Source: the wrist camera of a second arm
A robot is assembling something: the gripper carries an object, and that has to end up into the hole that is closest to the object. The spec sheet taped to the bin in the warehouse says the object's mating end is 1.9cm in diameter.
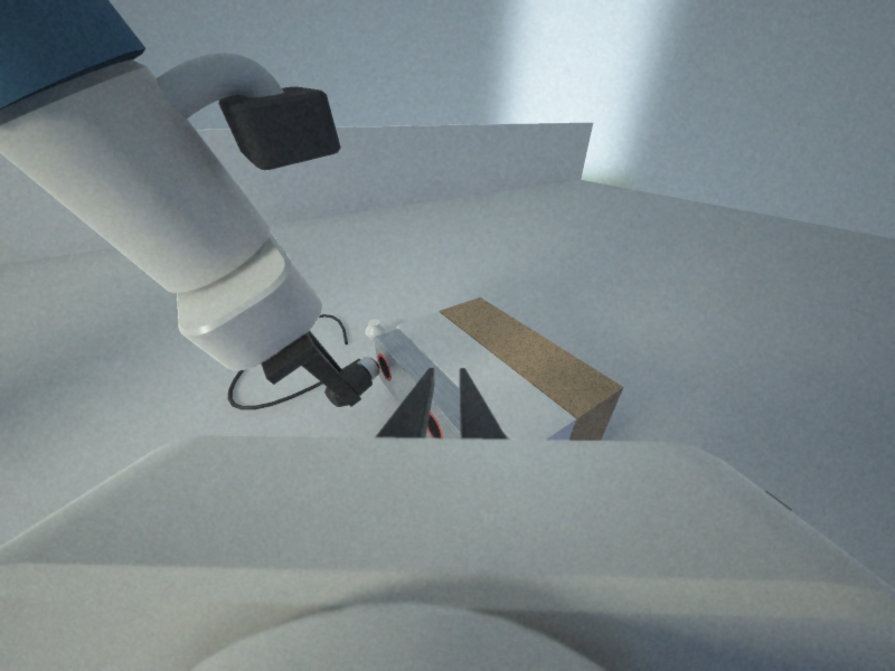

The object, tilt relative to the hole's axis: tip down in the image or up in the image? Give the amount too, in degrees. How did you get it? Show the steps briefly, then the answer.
Tip at (374, 363)
30 mm back along its center line: (346, 387)
If it were straight, that would be at (339, 376)
The difference has a component of 11.9 px down in the image
At about 1.26 px/mm, that's 11.9 / 1.26 = 9.4 mm
Its back end leans asin(9.4 / 30) = 18° that way, so its tip points up in the image
Answer: Up, 18°
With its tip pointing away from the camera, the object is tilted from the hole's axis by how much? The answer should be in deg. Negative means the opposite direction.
8
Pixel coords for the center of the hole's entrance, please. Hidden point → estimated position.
(384, 367)
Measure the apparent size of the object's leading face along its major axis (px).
16 px
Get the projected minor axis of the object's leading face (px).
6 px
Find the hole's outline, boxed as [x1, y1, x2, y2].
[379, 356, 389, 378]
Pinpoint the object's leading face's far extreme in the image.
(371, 365)
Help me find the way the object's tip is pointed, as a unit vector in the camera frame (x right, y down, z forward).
[0.61, -0.57, 0.56]
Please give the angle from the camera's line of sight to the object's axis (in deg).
69°
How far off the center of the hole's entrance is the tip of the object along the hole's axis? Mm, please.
5.9 mm
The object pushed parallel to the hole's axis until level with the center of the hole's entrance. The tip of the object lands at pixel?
(380, 361)
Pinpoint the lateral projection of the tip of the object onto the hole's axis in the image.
(377, 369)
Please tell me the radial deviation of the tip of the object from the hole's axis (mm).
7.2 mm
